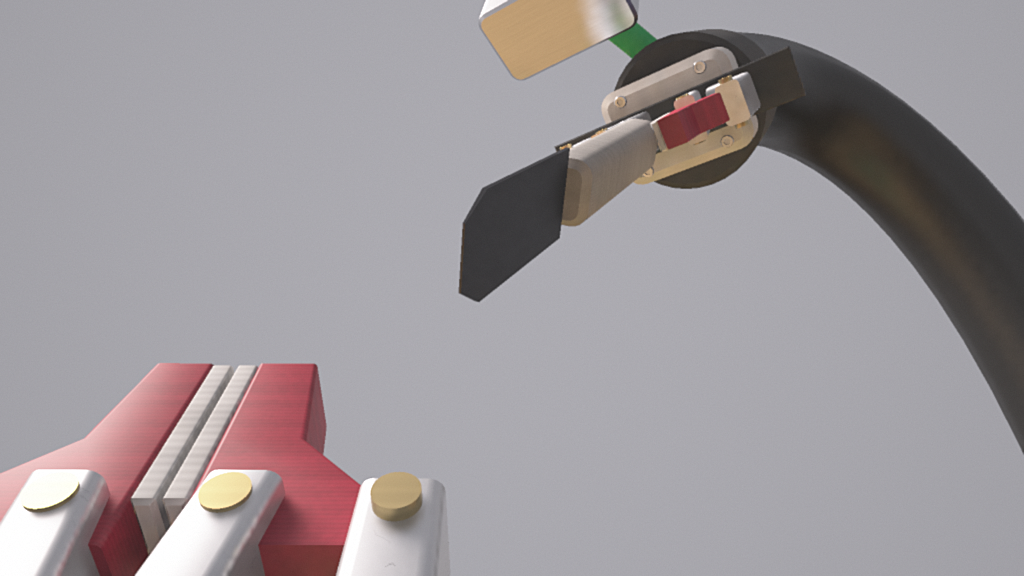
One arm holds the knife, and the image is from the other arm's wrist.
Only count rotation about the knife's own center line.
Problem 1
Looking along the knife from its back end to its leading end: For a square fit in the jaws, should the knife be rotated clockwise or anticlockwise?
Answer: Clockwise

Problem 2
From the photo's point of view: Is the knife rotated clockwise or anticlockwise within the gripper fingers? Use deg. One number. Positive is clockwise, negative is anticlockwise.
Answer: +30

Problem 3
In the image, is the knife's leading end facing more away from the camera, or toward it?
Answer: Toward

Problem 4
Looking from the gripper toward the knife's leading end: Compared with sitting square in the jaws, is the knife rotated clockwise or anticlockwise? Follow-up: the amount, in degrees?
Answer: Anticlockwise, 30°
